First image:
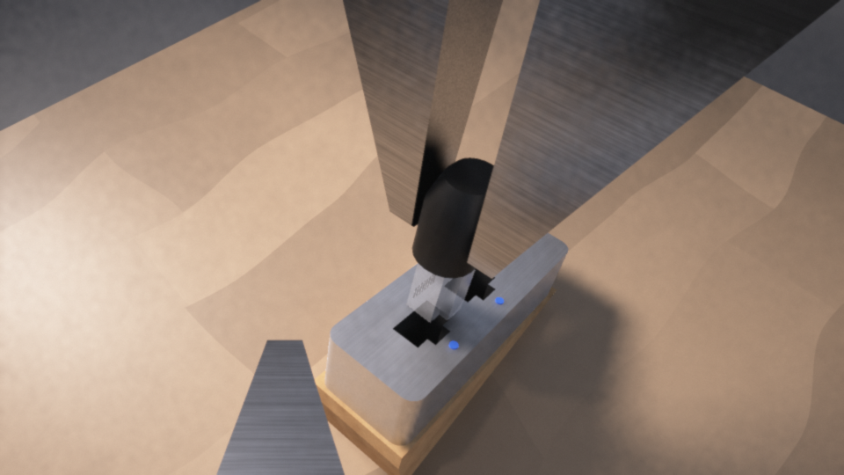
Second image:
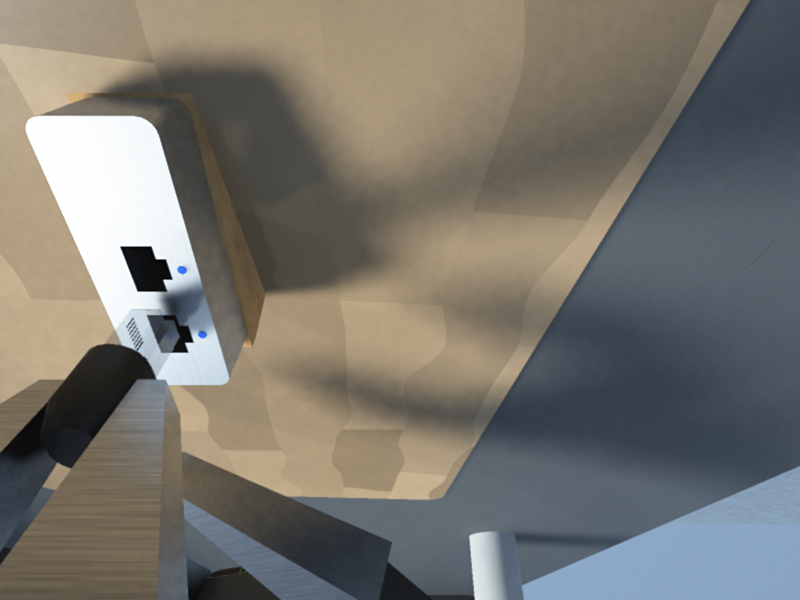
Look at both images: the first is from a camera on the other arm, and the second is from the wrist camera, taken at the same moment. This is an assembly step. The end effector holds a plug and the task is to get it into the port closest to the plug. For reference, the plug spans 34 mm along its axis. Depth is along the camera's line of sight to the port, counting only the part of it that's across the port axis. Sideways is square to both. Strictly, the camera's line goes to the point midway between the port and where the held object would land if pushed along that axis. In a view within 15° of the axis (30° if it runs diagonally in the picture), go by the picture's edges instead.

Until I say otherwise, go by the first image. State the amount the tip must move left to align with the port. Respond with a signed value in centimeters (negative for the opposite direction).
0.12
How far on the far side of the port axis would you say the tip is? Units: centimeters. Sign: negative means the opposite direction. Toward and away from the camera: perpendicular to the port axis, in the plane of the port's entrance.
0.44
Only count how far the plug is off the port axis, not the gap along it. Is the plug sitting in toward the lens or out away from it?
out
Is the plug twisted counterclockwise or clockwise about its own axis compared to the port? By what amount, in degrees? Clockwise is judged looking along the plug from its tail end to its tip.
0°
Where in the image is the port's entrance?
[422, 323]
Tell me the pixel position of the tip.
[434, 300]
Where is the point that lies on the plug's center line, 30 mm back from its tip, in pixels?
[468, 193]
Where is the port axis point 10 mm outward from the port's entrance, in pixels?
[431, 291]
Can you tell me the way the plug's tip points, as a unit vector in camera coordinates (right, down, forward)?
[-0.21, 0.73, 0.66]
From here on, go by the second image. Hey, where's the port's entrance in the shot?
[168, 334]
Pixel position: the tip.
[153, 328]
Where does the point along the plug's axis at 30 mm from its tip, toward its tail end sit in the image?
[85, 430]
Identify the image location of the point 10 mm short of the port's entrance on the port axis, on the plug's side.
[150, 362]
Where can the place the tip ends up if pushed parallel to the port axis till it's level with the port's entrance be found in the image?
[159, 320]
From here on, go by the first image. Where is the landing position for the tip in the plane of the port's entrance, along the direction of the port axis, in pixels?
[431, 310]
